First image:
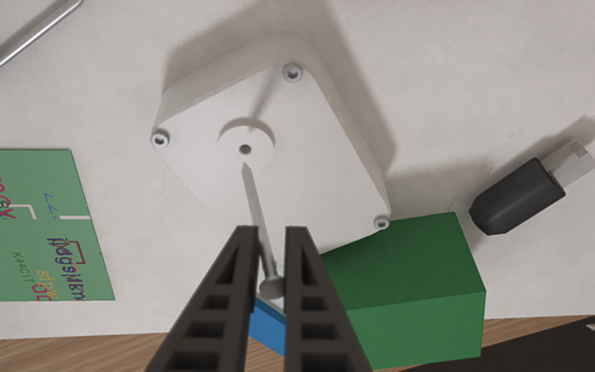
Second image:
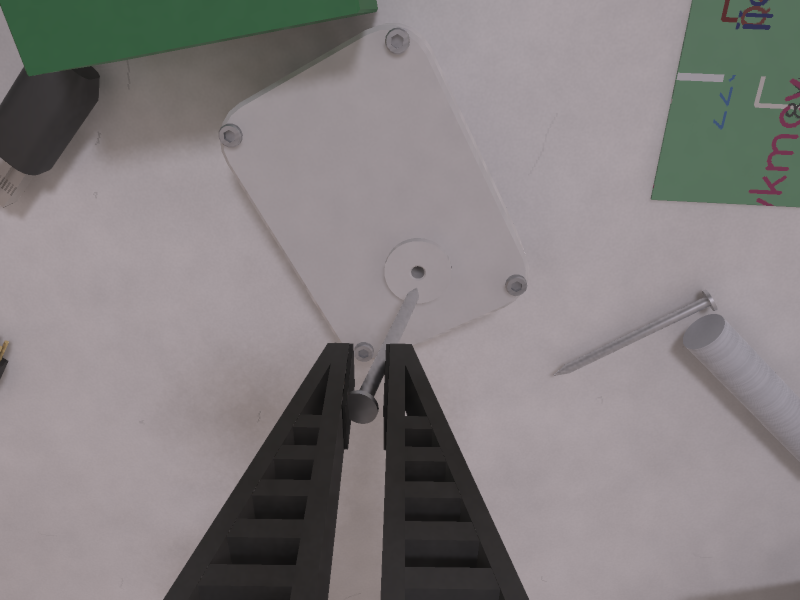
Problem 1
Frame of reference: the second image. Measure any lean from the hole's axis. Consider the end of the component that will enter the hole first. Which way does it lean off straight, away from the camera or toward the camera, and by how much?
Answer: Toward the camera, 3°

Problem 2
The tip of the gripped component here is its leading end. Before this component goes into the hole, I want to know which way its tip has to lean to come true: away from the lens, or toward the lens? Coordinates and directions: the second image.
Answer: Away from the lens

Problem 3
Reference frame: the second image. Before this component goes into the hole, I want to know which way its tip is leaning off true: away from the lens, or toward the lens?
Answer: Toward the lens

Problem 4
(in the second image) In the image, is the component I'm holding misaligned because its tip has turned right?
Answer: Yes

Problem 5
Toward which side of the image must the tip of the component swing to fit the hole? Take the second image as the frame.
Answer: Left

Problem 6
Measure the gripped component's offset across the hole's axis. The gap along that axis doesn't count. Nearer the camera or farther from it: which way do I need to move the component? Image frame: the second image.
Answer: Nearer the camera.
